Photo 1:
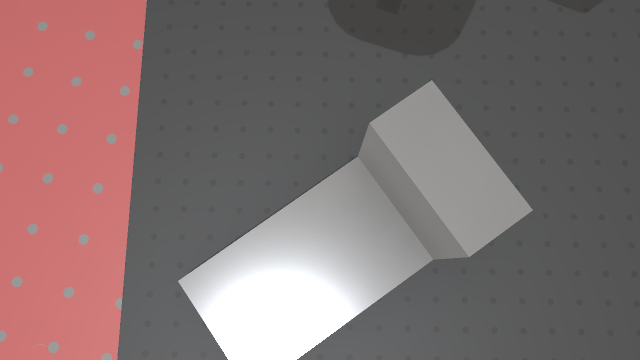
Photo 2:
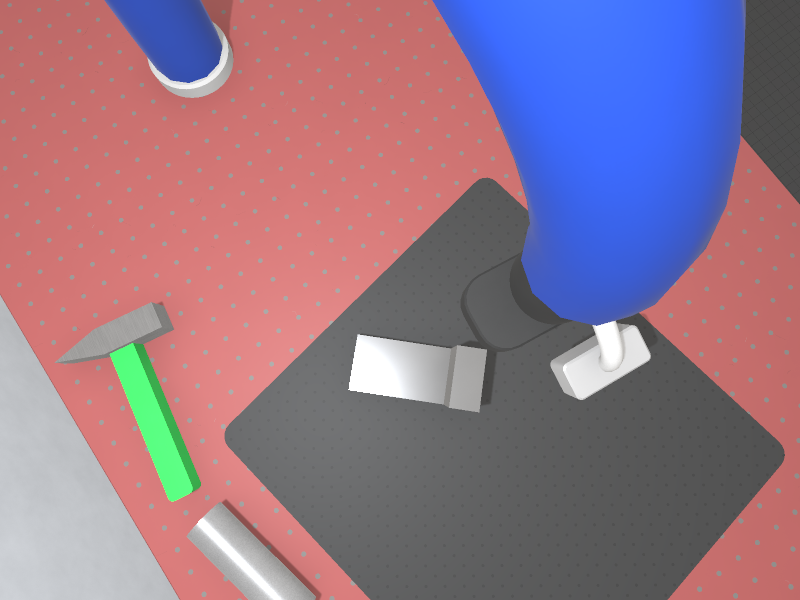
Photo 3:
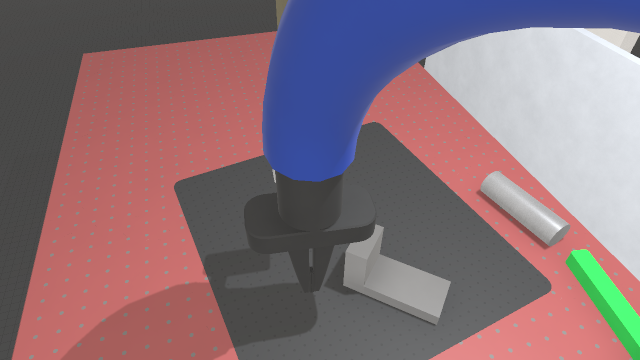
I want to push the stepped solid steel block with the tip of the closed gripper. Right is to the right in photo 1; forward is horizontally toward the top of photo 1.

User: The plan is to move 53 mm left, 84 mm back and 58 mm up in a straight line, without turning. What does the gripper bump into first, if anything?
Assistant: Nothing
